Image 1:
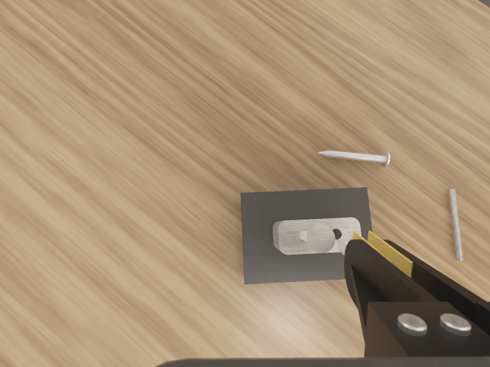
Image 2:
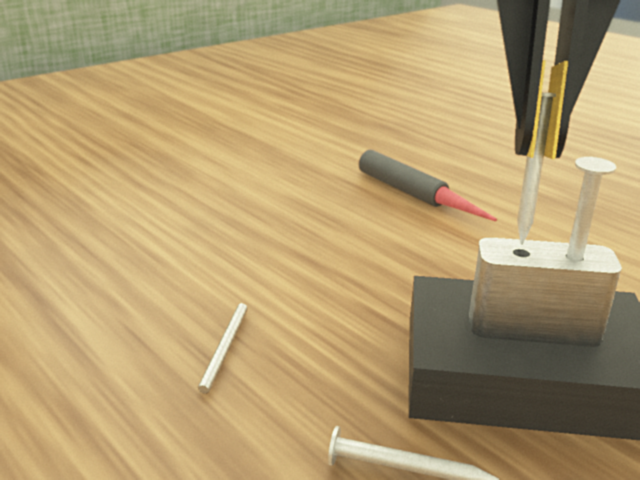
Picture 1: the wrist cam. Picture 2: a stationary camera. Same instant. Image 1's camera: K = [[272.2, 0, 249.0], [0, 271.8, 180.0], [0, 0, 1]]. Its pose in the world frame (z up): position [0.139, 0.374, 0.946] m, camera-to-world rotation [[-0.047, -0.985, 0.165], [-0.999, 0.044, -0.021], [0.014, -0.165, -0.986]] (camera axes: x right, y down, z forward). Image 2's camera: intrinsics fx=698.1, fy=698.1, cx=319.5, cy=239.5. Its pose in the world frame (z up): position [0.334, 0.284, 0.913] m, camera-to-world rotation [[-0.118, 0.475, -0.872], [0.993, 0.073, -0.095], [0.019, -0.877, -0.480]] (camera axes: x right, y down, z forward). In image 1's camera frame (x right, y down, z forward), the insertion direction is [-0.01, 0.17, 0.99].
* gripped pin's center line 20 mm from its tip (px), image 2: (531, 183)
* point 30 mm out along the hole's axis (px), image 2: (537, 166)
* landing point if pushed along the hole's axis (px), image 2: (520, 248)
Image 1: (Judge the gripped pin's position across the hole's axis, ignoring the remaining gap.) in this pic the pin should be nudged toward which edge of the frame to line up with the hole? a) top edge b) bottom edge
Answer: a
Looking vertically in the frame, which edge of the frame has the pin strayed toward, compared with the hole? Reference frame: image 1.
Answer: The bottom edge
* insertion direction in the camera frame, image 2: [-0.02, 0.88, 0.48]
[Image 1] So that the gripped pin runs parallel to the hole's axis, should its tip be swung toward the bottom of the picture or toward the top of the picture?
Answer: down
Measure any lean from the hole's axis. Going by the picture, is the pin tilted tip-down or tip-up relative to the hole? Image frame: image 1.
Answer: tip-up
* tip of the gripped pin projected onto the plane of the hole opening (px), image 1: (336, 240)
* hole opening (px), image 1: (336, 234)
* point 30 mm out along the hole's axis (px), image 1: (360, 236)
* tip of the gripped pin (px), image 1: (337, 240)
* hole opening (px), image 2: (521, 253)
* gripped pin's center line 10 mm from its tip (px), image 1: (343, 247)
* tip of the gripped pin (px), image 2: (521, 244)
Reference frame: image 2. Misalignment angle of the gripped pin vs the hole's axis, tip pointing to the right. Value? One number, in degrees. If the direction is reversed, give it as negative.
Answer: +1
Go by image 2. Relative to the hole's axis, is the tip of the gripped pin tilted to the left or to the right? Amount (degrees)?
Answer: right, 1 degree
